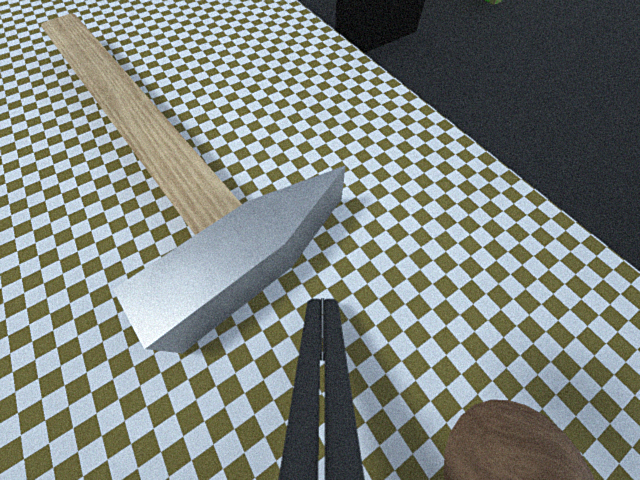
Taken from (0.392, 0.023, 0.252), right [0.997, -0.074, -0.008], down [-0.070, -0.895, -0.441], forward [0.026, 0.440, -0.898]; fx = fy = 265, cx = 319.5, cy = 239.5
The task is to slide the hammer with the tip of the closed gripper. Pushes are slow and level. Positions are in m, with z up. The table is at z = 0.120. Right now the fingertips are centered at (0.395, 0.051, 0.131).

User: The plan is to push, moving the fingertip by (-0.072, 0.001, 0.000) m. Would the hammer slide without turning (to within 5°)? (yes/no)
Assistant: no

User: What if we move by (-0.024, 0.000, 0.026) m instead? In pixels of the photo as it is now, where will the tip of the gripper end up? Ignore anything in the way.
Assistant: (257, 290)

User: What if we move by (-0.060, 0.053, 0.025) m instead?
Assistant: (182, 182)

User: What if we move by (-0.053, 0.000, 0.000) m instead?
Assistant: (206, 310)

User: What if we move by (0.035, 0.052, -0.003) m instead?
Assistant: (378, 205)

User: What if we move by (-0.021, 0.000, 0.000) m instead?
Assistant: (277, 304)

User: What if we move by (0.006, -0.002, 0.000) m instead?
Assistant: (336, 303)
